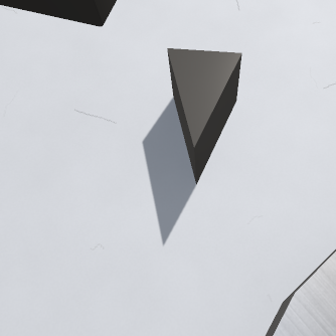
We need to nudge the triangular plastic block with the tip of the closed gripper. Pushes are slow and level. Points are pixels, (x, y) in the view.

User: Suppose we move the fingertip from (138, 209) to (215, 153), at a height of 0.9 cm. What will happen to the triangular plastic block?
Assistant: It slides, and turns counterclockwise by about 60° (seen from above).
